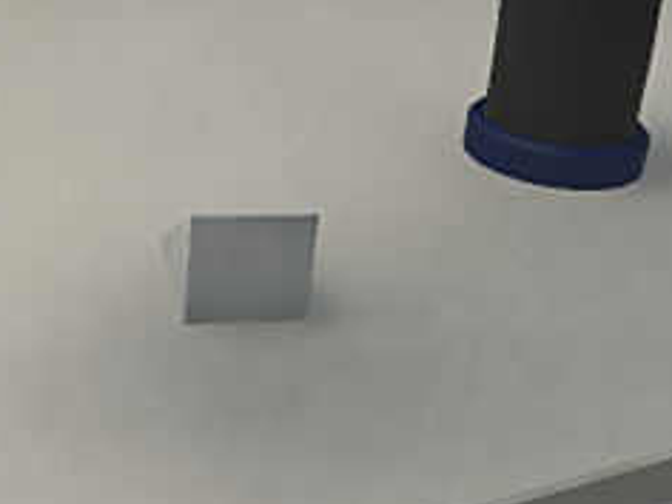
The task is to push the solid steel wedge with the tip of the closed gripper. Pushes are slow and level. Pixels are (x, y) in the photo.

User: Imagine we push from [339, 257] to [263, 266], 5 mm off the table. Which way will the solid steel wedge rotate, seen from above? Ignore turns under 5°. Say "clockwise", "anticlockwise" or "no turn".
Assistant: anticlockwise
